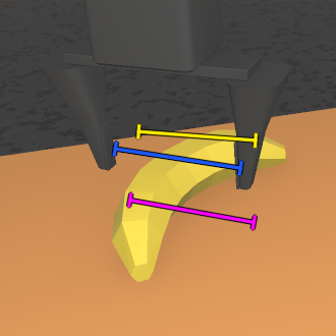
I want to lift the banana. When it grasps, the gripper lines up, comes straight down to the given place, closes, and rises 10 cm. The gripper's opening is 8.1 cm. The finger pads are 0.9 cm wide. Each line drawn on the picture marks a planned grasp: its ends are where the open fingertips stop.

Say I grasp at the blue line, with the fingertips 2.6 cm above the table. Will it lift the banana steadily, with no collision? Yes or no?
No
